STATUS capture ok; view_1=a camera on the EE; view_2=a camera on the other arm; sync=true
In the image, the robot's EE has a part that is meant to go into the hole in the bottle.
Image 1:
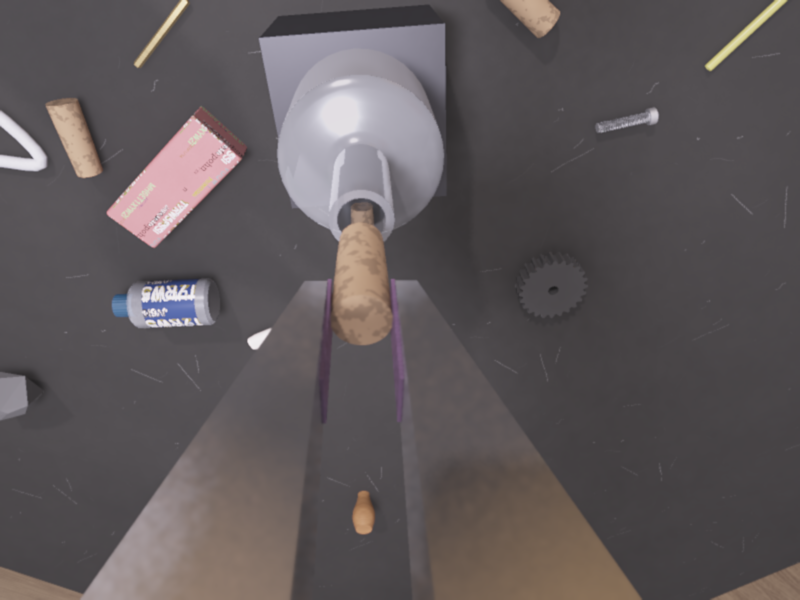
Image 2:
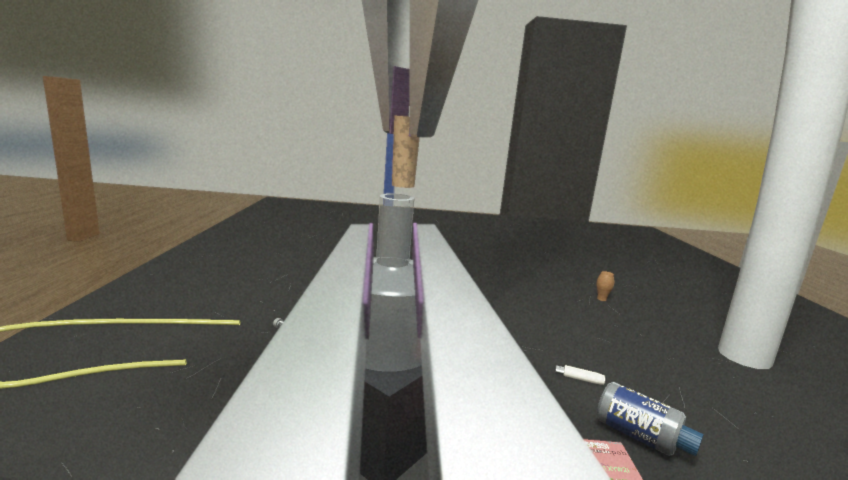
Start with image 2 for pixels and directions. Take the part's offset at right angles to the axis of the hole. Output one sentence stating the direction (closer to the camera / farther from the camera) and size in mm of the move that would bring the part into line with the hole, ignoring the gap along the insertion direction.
Move it 2.8 mm closer to the camera.

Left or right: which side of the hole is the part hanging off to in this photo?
right

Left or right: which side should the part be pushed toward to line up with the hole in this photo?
left

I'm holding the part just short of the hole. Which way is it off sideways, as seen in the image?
Right.
